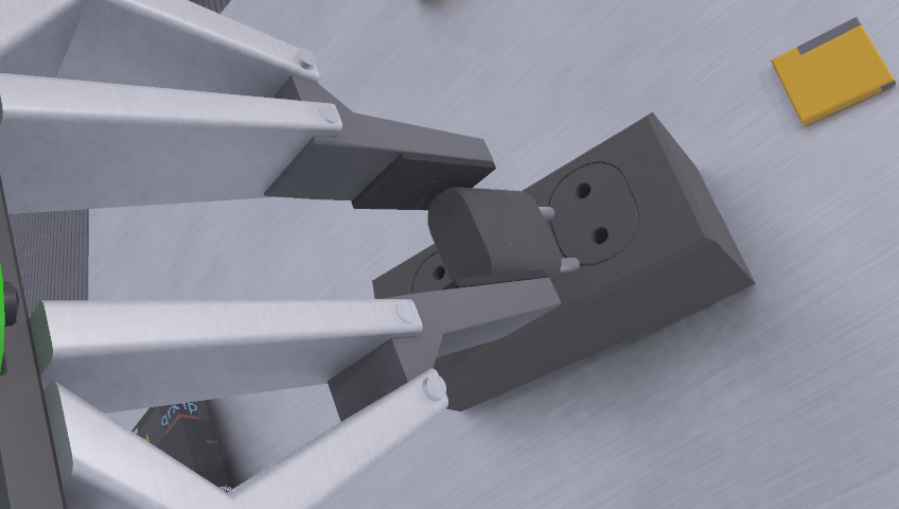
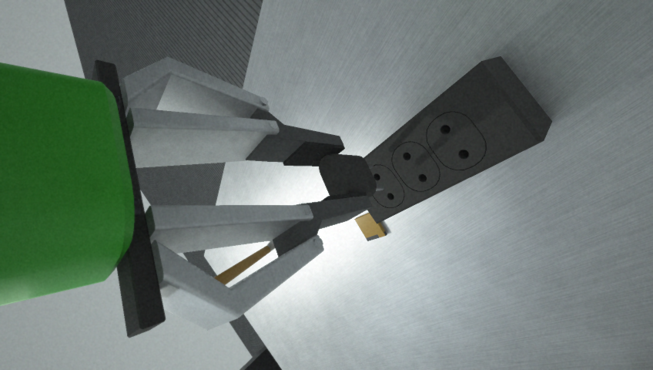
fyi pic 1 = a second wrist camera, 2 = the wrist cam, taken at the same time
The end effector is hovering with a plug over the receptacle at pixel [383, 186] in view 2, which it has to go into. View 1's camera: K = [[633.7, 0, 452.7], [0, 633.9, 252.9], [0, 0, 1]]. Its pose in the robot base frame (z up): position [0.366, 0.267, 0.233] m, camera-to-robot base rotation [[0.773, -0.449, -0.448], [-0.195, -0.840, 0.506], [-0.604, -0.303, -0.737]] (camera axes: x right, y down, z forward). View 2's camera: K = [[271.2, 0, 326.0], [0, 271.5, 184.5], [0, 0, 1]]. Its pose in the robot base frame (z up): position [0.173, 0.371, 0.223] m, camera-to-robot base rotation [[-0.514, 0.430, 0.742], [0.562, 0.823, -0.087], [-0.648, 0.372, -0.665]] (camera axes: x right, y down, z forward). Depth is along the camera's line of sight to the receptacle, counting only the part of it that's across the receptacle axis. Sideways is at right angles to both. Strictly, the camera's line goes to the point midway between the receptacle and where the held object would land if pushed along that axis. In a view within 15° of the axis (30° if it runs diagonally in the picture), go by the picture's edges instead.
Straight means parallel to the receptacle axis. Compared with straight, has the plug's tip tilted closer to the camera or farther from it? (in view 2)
Farther from the camera.

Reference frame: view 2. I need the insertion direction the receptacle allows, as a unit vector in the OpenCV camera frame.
[0.65, -0.37, 0.66]

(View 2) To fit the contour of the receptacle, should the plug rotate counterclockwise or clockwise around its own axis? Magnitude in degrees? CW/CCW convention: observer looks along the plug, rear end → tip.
0.0°

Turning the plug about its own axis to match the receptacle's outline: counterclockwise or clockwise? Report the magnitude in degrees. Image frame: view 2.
0.0°

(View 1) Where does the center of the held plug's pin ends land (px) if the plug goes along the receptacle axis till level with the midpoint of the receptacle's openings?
(577, 248)

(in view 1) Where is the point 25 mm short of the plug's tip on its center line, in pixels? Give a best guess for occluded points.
(516, 240)

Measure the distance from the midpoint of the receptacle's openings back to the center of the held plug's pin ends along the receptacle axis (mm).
11

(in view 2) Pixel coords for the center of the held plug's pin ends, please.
(376, 176)

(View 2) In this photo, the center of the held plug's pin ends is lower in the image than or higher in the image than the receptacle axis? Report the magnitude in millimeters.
10 mm higher

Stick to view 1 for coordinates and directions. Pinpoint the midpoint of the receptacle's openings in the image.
(590, 212)

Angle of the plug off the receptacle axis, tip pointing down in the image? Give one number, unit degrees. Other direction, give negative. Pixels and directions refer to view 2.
15.9

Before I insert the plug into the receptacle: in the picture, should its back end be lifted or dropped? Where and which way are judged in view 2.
Dropped

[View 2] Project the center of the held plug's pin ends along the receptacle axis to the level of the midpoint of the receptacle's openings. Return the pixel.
(383, 171)

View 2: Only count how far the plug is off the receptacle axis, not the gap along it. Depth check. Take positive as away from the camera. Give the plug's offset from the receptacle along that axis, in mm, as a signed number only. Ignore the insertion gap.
-9

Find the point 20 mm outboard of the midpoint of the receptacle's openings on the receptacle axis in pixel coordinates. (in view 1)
(563, 190)

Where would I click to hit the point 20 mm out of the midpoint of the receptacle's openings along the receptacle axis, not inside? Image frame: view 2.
(370, 196)

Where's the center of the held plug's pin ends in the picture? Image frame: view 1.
(561, 238)

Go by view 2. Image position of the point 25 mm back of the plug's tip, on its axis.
(357, 176)
